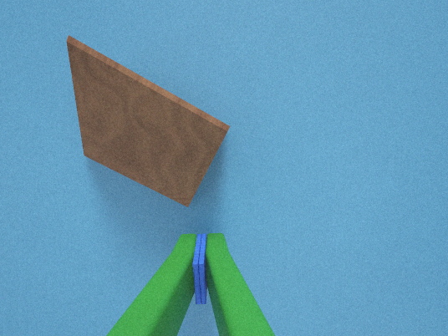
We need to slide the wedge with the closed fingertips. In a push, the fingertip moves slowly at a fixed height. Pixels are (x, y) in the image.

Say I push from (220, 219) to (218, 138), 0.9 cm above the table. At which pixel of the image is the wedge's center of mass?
(154, 130)

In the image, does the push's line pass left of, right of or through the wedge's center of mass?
Right of it

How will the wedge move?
It slides, and turns counterclockwise by about 25° (seen from above).
